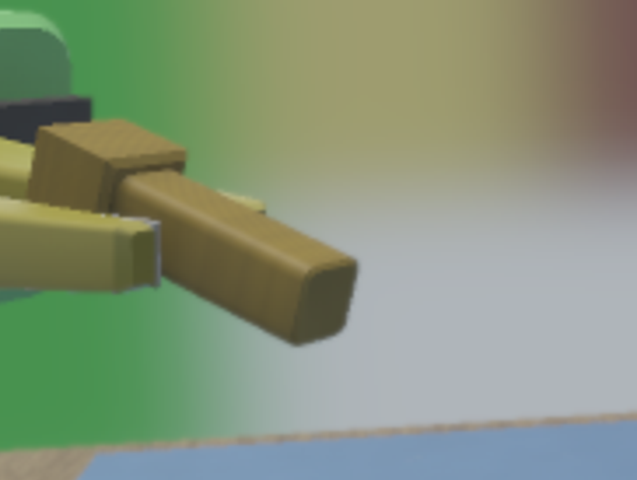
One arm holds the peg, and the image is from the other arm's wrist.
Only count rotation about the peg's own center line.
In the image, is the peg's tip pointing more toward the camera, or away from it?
Toward
